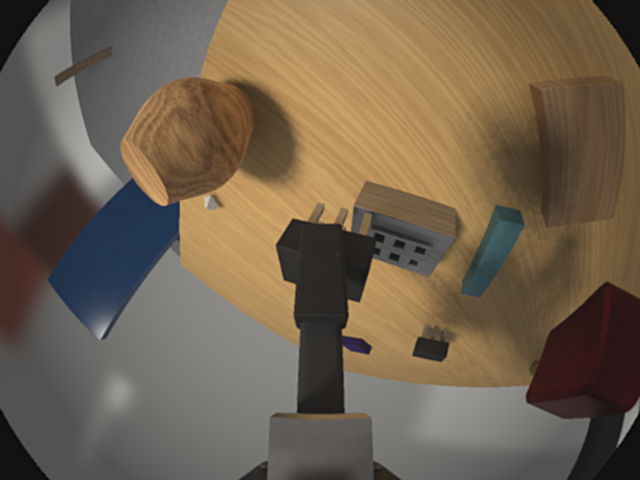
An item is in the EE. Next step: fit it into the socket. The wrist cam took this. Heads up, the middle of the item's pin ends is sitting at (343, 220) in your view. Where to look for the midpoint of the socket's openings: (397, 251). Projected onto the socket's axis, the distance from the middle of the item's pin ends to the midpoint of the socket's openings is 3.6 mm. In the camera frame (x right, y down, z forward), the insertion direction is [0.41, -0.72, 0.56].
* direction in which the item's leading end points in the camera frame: [0.32, -0.69, 0.65]
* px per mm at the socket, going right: 1.8
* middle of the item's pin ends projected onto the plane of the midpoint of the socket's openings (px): (345, 215)
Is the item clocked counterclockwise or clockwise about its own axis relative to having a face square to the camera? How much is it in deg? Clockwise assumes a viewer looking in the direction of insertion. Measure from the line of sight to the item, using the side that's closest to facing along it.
counterclockwise, 12°
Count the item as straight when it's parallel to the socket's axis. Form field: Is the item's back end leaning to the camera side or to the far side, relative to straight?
The back end leans 5° to the camera side.
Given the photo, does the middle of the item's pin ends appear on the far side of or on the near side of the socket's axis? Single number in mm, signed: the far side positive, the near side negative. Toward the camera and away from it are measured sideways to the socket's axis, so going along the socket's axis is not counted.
-12.3
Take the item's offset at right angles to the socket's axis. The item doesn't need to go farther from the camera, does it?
Yes, it does.
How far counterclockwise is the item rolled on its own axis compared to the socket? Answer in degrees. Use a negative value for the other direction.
0
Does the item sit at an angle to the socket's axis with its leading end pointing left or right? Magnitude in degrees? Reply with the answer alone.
left, 5°
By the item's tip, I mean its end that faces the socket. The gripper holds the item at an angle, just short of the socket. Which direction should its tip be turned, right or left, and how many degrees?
Right, 5 degrees
